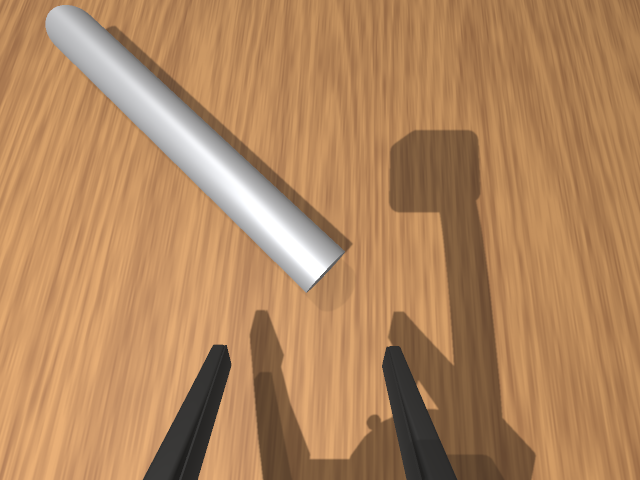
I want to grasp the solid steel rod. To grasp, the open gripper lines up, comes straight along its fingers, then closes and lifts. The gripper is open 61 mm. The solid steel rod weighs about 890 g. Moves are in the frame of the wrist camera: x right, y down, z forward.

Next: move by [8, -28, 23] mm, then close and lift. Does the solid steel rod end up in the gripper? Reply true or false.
false

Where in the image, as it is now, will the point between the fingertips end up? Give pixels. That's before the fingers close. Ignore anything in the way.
[325, 277]
